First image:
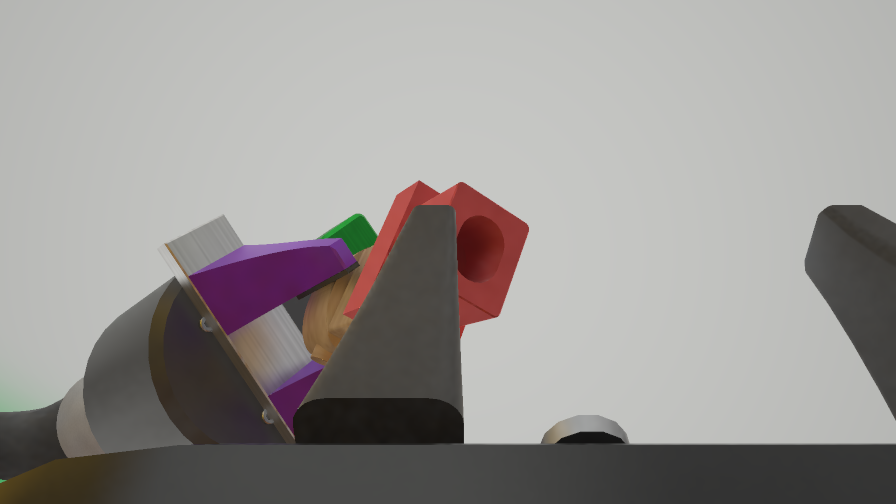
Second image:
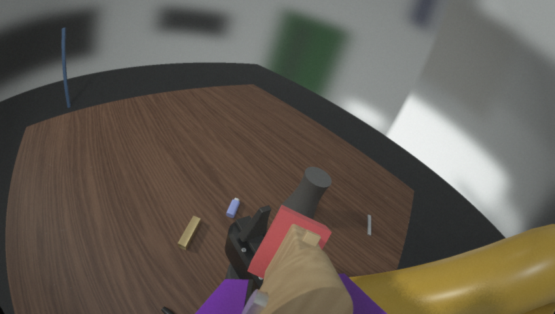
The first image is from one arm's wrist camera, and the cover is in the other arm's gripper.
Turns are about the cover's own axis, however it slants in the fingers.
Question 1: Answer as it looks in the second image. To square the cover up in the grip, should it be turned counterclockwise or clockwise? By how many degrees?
Counterclockwise, 30°

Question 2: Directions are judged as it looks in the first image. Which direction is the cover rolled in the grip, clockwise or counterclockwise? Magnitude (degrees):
Counterclockwise, 30°

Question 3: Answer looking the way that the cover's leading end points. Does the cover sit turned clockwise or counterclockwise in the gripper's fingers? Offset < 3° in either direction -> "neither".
Clockwise

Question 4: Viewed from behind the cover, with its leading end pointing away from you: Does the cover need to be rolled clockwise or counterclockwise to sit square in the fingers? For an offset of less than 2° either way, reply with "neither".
Counterclockwise
